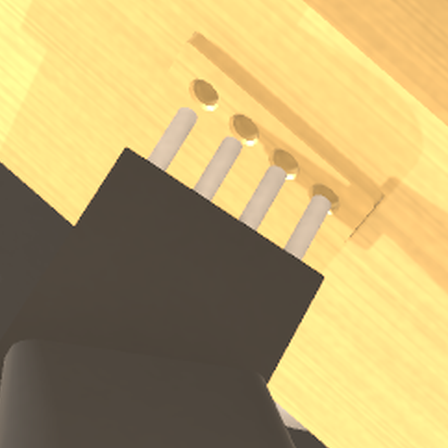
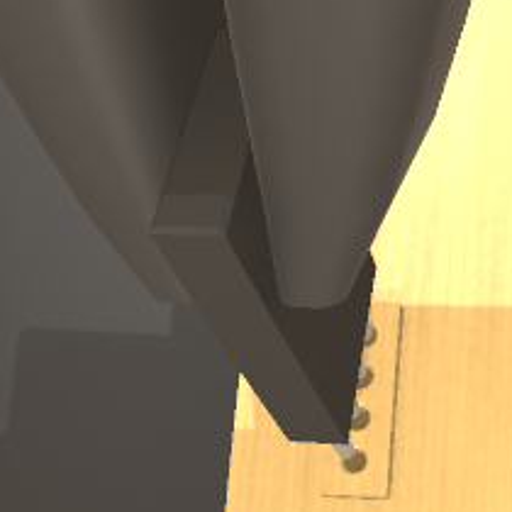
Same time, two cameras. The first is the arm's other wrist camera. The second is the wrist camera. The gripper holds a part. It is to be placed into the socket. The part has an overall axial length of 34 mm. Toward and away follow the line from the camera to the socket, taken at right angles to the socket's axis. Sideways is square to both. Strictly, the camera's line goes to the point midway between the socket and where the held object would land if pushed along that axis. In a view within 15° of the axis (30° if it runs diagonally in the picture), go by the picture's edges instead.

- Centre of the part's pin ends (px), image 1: (254, 159)
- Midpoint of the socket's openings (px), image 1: (263, 147)
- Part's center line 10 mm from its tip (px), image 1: (191, 266)
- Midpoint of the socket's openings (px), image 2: (358, 396)
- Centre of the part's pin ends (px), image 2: (355, 390)
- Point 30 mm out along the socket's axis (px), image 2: (221, 252)
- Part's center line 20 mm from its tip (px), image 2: (283, 253)
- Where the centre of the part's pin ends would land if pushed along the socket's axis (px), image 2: (359, 394)
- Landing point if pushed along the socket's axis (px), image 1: (265, 148)

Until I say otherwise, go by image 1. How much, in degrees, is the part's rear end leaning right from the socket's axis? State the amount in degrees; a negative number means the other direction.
10

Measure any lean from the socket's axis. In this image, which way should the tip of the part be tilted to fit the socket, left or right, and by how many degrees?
Right, 10 degrees
